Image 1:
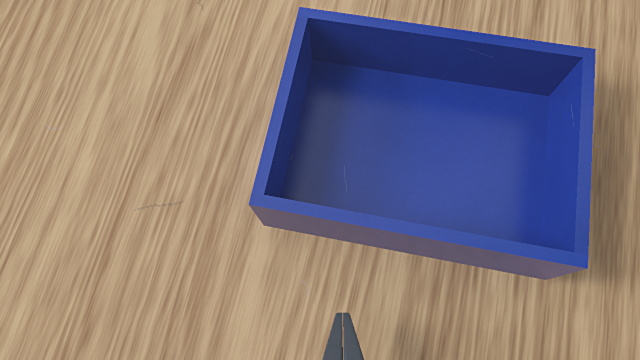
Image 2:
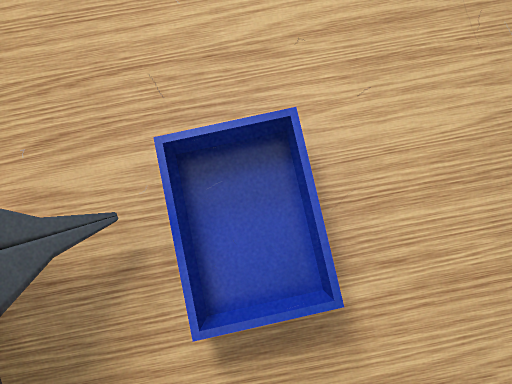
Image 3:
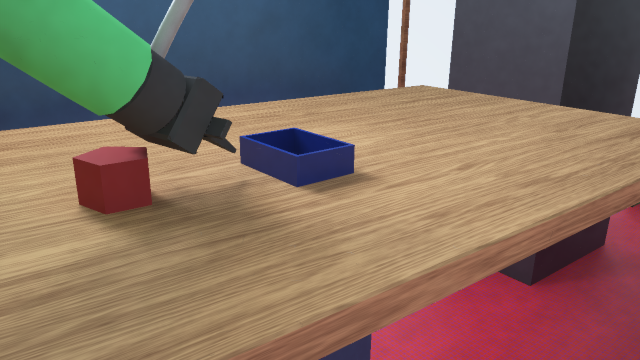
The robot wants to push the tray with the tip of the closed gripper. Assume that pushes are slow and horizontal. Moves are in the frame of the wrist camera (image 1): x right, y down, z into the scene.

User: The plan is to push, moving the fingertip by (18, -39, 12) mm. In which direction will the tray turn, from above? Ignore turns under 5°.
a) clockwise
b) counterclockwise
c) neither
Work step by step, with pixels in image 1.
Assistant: The push goes from (342, 316) to (398, 186).
In image 1, it goes mostly up.
The center of mass is at (419, 146). Projected to the push's height, it's at (425, 130).
The push's line passes through the center of mass.
Pushing up, through the center of mass, slides it with almost no turn.
Answer: c

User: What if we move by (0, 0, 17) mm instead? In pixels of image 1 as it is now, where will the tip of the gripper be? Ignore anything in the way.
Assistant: (340, 301)

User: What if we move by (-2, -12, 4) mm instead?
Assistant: (334, 274)

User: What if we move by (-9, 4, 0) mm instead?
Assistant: (311, 329)

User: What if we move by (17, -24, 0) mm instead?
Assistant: (400, 236)
